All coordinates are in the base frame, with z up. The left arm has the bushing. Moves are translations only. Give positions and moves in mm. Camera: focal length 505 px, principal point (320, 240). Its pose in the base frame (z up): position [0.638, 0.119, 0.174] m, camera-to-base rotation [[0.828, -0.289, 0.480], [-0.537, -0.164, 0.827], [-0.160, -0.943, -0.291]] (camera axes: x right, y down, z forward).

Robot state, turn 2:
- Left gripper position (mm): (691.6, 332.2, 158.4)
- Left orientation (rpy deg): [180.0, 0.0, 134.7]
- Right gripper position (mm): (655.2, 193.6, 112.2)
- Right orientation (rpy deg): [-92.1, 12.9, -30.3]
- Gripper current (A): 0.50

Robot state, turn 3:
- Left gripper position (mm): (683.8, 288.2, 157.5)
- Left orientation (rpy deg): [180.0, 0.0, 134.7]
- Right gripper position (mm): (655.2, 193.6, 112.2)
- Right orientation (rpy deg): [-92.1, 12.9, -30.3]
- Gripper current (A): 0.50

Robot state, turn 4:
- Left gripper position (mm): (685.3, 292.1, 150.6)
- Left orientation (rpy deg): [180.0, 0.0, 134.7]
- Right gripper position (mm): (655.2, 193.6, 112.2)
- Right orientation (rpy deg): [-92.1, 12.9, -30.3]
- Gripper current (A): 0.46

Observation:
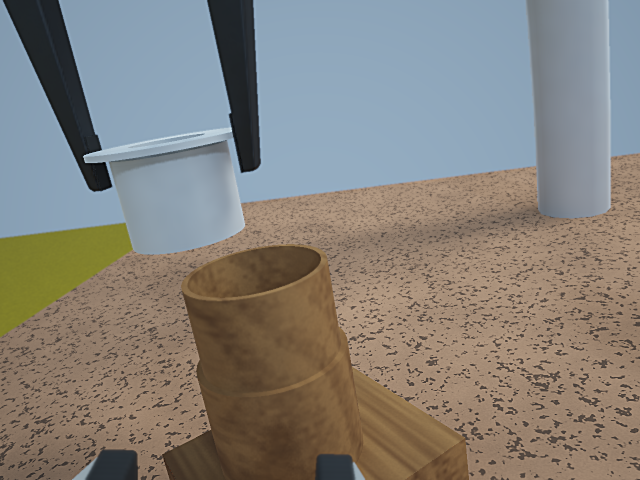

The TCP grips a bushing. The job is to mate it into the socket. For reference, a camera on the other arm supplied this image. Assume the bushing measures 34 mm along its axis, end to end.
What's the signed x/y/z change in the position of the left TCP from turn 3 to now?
(1.5, 3.9, -6.9)
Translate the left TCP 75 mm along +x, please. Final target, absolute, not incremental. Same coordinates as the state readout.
(760.3, 292.1, 150.6)
